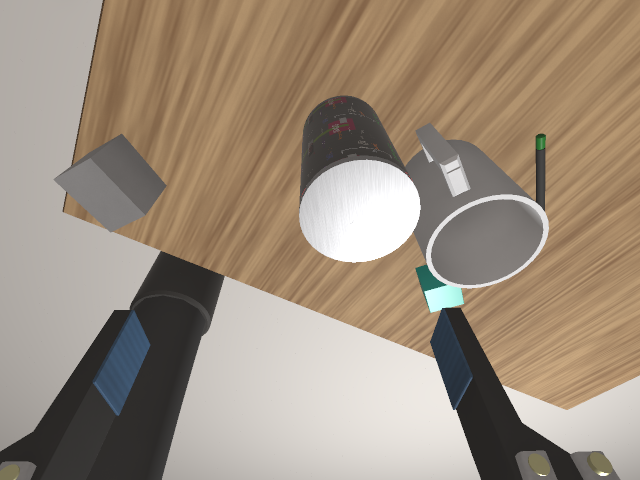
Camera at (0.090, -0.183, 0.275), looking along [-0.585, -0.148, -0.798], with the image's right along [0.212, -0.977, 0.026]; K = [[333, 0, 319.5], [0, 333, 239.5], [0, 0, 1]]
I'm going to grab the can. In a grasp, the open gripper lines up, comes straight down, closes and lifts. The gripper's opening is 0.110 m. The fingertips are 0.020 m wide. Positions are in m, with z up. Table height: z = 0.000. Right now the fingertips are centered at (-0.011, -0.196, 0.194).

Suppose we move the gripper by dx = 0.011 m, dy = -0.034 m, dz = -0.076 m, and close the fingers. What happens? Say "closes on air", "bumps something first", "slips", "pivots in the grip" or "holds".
holds
